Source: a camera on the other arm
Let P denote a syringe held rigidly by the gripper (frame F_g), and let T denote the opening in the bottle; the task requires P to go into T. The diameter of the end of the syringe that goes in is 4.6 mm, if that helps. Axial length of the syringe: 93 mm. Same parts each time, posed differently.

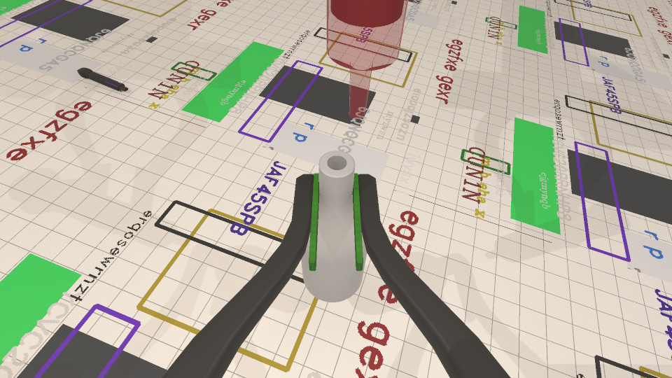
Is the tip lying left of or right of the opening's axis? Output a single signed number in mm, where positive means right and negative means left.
4
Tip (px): (357, 114)
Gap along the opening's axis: 17 mm

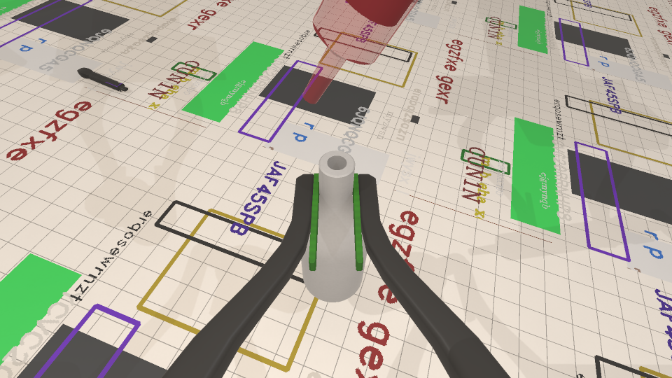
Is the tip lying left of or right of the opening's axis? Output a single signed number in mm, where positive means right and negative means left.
-7
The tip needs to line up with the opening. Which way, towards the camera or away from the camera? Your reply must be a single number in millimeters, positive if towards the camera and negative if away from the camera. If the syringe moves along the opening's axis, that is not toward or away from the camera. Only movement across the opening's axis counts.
1
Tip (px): (310, 97)
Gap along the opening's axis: 21 mm
